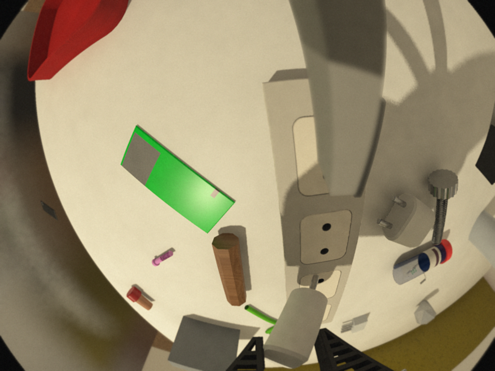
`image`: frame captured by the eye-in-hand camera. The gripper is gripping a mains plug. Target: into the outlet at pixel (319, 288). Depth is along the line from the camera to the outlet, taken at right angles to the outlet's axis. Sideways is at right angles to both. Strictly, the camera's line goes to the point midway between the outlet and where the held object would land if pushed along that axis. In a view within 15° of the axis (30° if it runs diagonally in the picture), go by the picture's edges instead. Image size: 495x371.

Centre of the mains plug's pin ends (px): (312, 284)
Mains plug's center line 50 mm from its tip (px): (286, 350)
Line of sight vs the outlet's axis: 57°
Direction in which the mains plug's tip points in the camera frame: [0.48, -0.37, 0.79]
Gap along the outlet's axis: 6.9 mm
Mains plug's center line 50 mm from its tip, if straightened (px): (325, 353)
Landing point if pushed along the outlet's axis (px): (311, 276)
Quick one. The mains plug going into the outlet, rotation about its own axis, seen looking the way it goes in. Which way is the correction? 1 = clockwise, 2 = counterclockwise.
2
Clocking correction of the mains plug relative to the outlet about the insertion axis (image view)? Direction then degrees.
CCW 10 deg
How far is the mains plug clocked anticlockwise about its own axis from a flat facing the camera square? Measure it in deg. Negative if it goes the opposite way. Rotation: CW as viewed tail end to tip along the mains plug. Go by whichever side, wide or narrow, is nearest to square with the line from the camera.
-3
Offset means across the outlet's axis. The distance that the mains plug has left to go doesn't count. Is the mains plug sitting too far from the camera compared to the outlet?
No
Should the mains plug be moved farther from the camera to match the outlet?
Yes
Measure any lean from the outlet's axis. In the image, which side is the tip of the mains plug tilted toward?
Right
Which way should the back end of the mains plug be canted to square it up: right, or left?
It should be canted right.
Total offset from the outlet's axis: 18.1 mm
